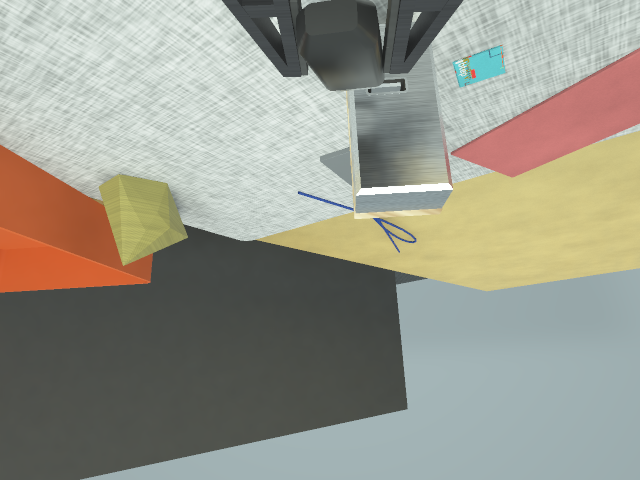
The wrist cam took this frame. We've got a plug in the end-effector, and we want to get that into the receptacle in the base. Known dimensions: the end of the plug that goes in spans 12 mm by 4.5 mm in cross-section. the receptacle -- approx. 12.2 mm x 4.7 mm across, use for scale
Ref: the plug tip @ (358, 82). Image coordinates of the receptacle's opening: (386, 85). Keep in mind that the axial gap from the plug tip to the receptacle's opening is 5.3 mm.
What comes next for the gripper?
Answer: Swing the plug's back end 5.8° right and 24.5° farther from the camera, pivoting on its leading end. Roll it 2.7° counterclockwise, as seen from its back end. Shift the plug 8.9 mm right and 3.5 mm farther from the camera. Then guide it straight in.
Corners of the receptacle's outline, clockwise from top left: (367, 81), (404, 78), (406, 90), (368, 93)
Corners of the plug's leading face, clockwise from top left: (339, 77), (377, 73), (378, 88), (340, 91)
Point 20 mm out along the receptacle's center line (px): (393, 38)
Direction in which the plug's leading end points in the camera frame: [0.19, -0.12, 0.97]
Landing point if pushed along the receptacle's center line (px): (358, 93)
